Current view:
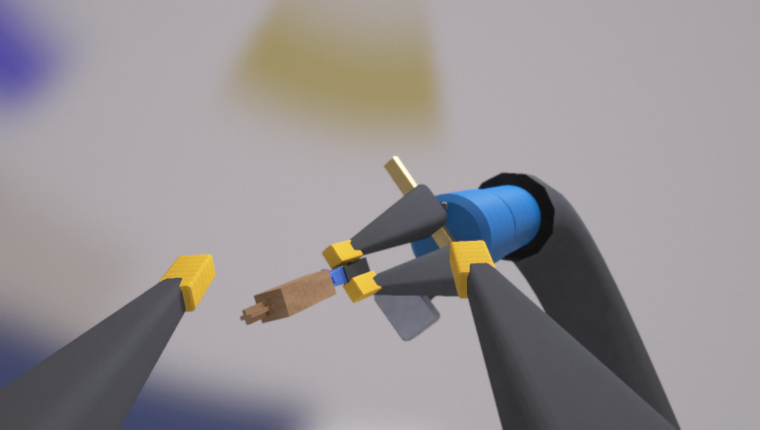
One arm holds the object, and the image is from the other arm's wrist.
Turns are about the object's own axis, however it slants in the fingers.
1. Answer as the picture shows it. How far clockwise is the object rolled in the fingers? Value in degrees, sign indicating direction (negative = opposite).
19.9
